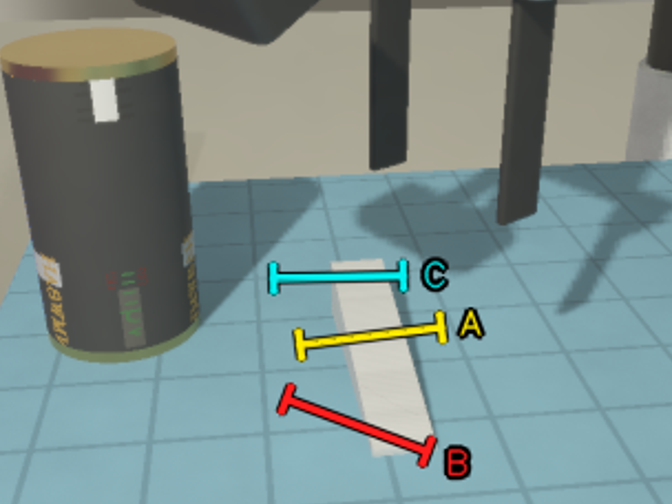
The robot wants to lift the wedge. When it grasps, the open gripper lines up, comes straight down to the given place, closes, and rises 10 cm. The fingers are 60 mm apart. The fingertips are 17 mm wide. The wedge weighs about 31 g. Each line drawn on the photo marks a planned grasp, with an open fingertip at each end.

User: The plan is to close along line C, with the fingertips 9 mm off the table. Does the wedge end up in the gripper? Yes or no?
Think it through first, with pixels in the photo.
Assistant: Open fingertips: (273, 278) and (403, 275)
Way in: clear.
Between the pads: nothing. They close 4 mm to the side of it.
Answer: No
